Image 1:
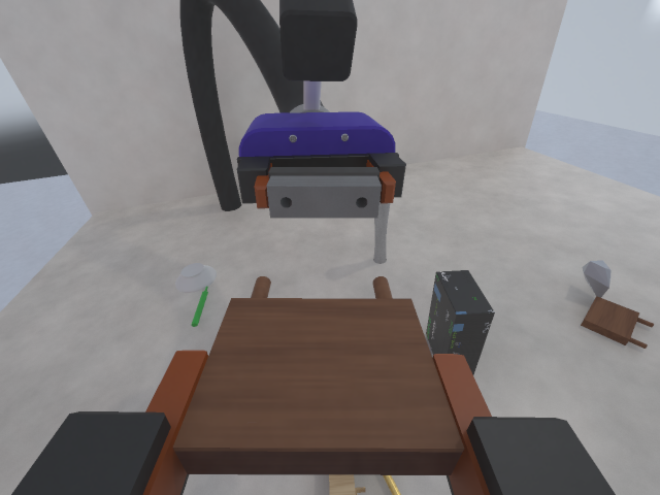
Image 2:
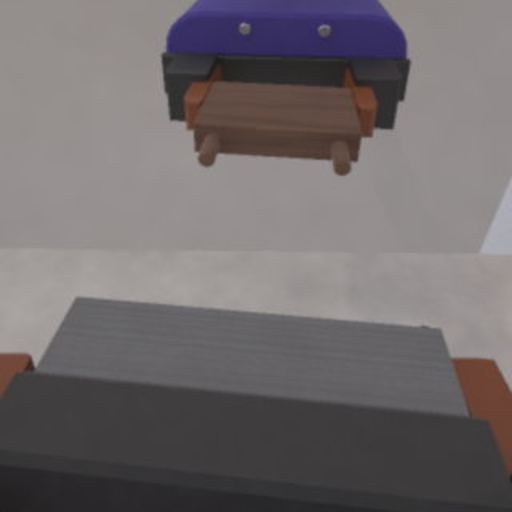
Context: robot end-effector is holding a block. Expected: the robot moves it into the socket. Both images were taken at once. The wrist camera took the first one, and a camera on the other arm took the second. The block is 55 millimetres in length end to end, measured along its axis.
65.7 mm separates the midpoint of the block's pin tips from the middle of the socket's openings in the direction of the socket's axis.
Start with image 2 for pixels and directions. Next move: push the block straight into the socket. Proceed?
Yes. It's lined up and straight, so push it straight in.

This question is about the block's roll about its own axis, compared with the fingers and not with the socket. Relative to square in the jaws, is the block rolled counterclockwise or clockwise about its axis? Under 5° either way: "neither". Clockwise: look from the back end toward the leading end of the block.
neither

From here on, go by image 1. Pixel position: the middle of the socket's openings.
[324, 202]

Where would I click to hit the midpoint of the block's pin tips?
[321, 281]

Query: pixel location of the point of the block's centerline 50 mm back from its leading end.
[319, 435]

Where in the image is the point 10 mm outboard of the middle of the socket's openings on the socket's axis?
[323, 210]

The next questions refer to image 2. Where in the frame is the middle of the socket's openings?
[252, 349]

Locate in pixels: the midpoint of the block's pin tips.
[273, 164]

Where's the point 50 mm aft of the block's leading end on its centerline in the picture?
[280, 101]

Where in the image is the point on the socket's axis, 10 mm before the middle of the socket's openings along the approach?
[256, 306]

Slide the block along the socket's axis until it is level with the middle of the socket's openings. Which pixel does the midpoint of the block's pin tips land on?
[254, 349]

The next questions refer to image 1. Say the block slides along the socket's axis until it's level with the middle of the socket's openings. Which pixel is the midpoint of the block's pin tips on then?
[323, 202]
